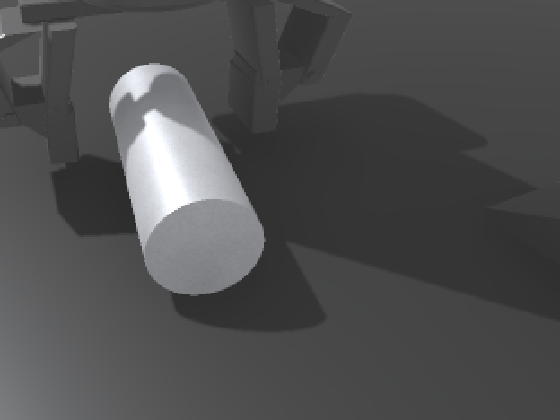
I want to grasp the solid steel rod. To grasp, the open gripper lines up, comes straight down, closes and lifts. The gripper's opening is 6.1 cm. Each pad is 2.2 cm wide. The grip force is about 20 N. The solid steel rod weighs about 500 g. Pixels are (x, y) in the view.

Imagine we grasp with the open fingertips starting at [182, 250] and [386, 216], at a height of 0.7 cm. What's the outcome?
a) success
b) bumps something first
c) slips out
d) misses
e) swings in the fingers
b
